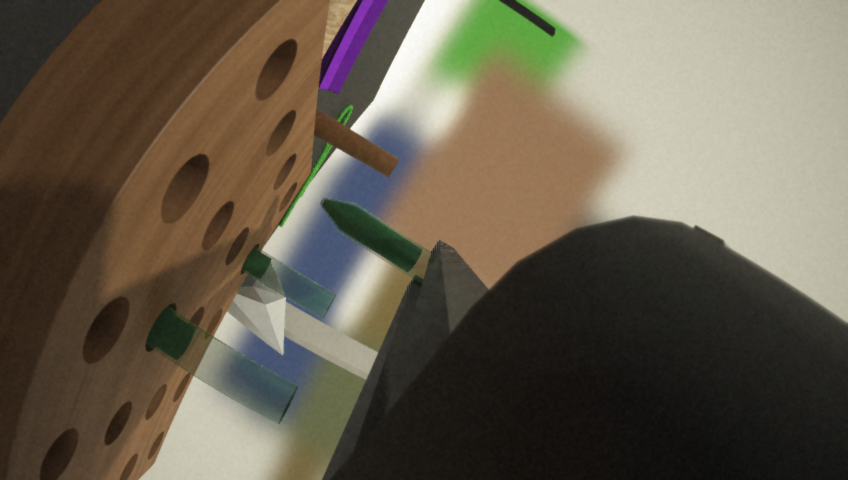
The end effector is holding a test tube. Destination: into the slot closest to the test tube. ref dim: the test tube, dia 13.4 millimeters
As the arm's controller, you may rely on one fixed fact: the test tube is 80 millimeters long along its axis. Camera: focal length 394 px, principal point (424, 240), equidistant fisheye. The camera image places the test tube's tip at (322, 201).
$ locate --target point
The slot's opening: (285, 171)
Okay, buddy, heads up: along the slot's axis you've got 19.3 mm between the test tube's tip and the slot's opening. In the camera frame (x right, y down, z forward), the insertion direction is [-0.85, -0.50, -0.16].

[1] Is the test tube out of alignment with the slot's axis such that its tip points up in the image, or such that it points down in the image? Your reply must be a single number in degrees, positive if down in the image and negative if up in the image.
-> -2.4
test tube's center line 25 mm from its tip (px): (373, 234)
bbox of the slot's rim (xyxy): [273, 153, 296, 190]
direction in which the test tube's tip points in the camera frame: [-0.83, -0.54, -0.15]
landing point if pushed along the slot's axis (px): (282, 177)
